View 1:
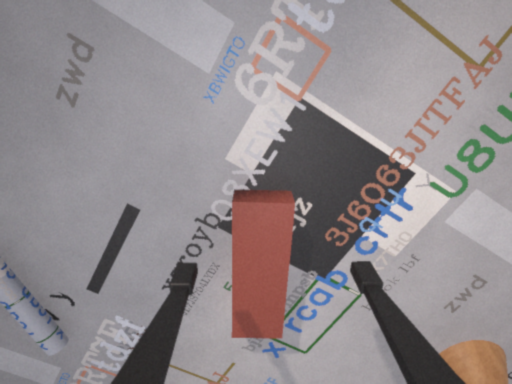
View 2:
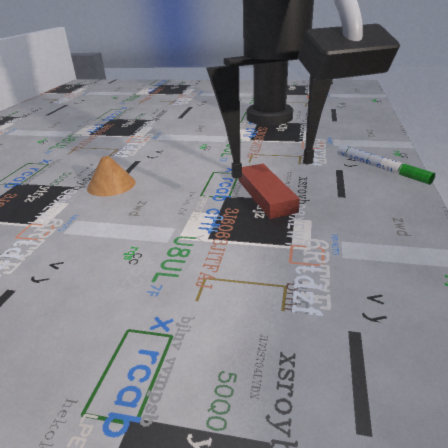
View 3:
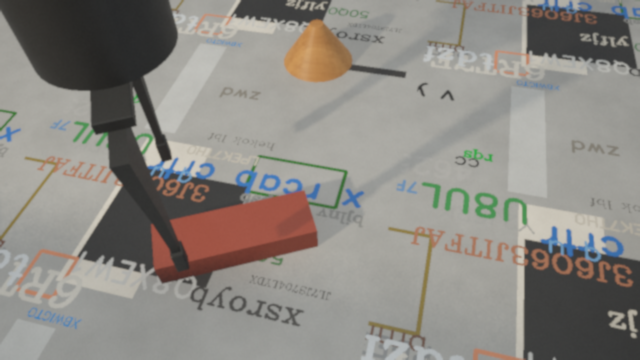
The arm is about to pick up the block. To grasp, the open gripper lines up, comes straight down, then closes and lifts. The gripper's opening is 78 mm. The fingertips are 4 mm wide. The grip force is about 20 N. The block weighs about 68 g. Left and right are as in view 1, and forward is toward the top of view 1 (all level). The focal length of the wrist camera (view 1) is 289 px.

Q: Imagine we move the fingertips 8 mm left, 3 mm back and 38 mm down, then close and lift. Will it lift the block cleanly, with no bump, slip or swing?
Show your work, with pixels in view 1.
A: Open fingertips: [196, 234] and [319, 233]
Their height above the table: 11 mm
Way in: clear.
The fingers overlap it by 8 mm from their tips.
Width at the pads: 36 mm
Once gripped, the pads press on it head-on.
Weight: about 68 g
Center of mass: [259, 268], 29 mm horizontally from the middle of where it's gripped
The pads can hold that.
Answer: Yes
